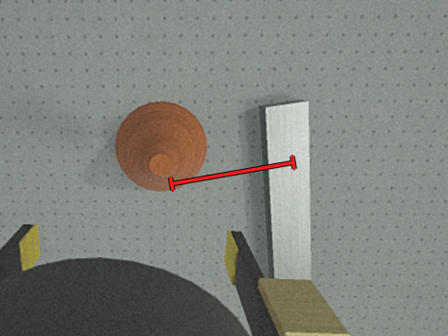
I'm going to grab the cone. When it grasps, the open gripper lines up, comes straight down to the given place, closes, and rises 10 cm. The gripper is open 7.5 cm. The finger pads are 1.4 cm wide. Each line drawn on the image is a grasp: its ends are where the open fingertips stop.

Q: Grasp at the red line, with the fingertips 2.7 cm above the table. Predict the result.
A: A finger hits the cone on the way in.
